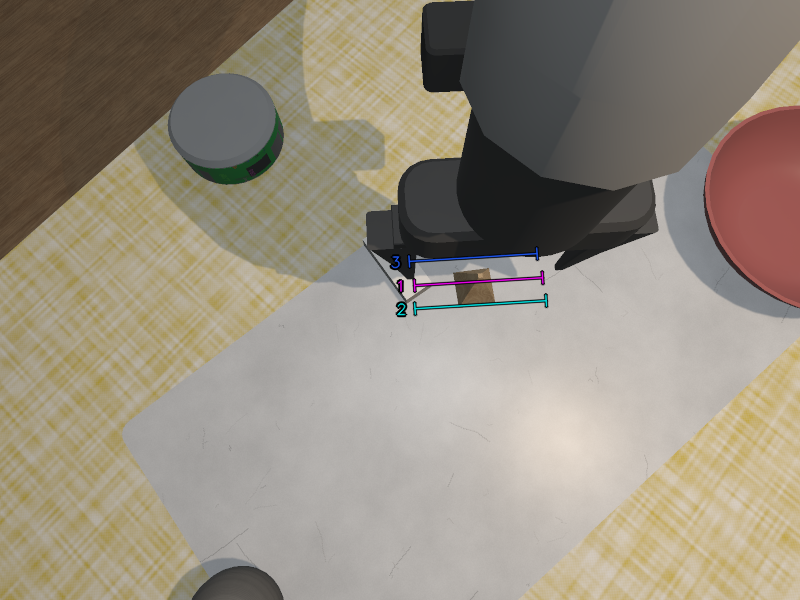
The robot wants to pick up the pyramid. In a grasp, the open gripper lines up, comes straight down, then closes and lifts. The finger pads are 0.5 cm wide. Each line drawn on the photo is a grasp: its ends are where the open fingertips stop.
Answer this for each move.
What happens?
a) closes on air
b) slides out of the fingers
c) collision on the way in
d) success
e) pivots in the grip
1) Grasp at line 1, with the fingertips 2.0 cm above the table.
d
